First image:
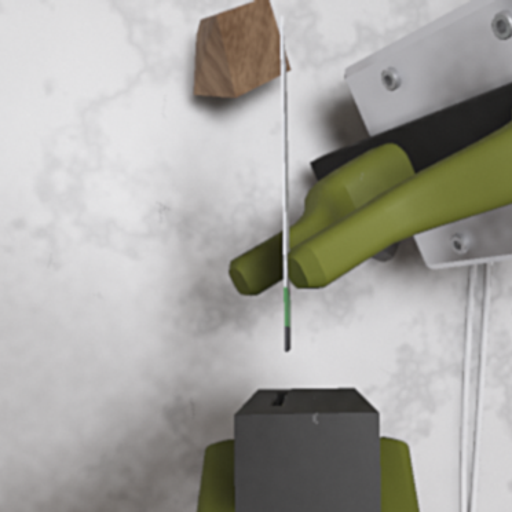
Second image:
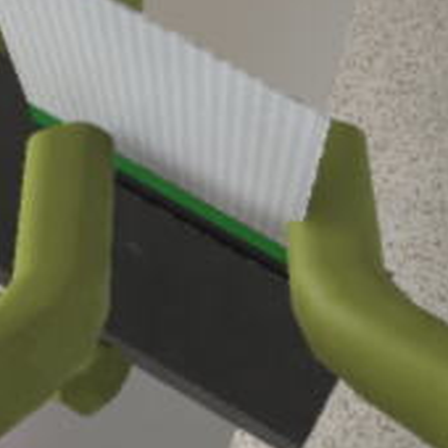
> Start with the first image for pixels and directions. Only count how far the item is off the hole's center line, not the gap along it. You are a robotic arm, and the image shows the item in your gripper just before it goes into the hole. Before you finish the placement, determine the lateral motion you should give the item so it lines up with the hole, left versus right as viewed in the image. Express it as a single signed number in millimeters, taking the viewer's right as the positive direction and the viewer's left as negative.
-1.6 mm

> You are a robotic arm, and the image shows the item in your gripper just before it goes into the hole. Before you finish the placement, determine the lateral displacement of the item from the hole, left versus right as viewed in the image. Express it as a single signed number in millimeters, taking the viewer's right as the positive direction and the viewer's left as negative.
+1.6 mm

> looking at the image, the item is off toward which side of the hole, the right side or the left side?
the right side
